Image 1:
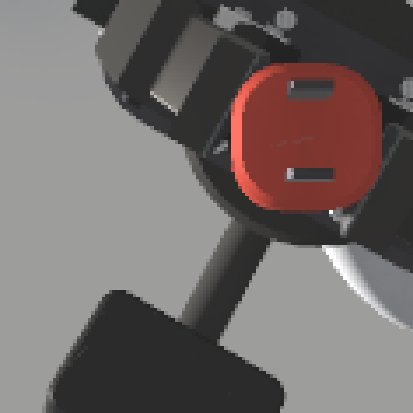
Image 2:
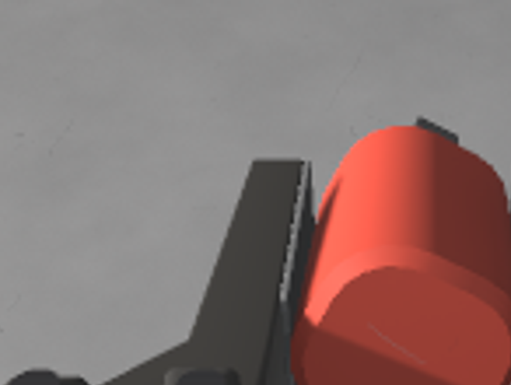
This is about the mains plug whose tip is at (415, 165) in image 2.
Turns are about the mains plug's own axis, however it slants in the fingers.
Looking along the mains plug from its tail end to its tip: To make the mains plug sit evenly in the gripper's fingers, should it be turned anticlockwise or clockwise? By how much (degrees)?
Anticlockwise, 28.6°
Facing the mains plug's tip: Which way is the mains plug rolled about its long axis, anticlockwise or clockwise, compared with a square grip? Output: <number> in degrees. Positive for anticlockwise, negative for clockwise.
28.6
